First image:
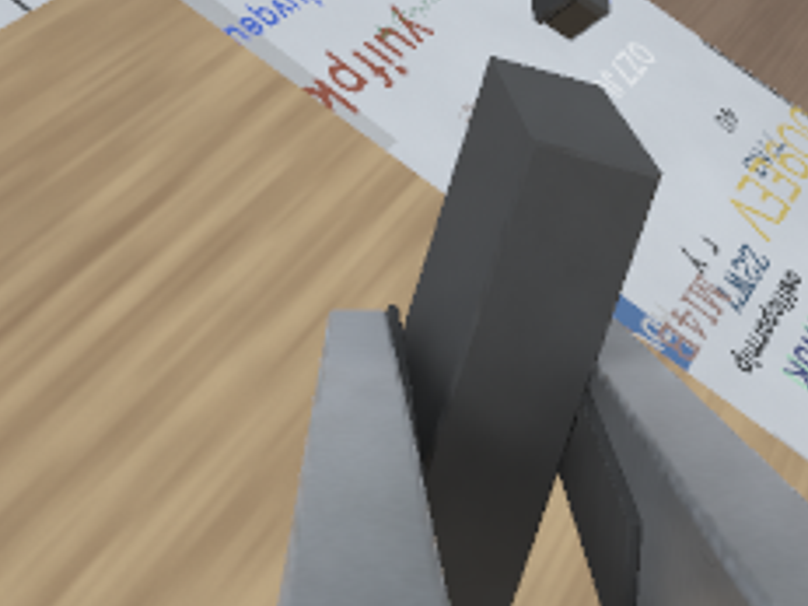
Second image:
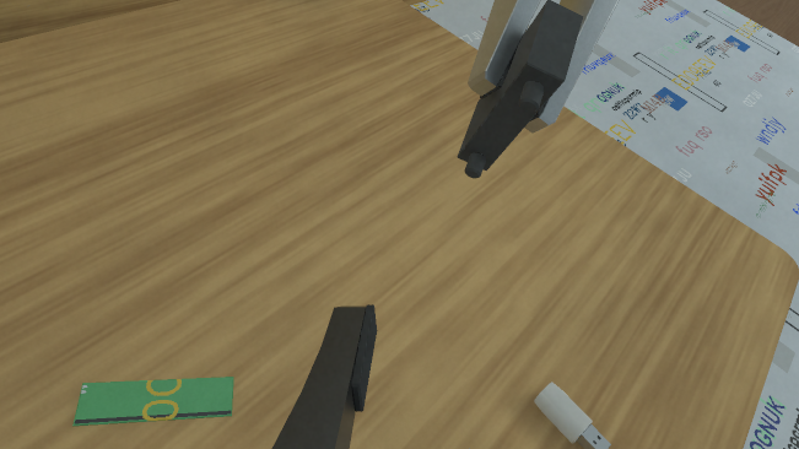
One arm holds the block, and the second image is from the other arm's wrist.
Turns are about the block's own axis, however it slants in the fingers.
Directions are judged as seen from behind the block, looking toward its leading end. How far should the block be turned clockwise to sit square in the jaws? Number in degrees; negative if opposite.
-14

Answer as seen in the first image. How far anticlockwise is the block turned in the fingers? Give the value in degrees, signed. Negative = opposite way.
-14
